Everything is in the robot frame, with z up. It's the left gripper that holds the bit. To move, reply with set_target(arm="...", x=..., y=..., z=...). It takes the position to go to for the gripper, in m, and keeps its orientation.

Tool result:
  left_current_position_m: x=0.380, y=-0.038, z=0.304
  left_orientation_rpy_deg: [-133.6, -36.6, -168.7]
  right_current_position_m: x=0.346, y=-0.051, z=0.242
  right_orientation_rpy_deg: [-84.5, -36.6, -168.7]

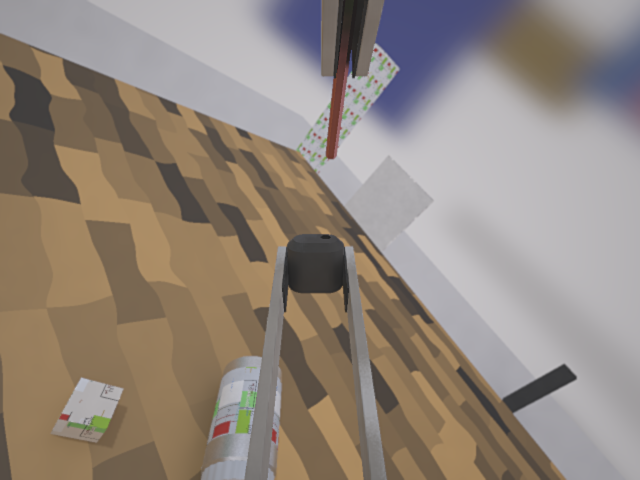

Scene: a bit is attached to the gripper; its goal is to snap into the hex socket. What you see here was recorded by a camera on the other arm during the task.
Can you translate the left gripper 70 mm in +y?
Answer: set_target(arm="left", x=0.380, y=0.032, z=0.304)
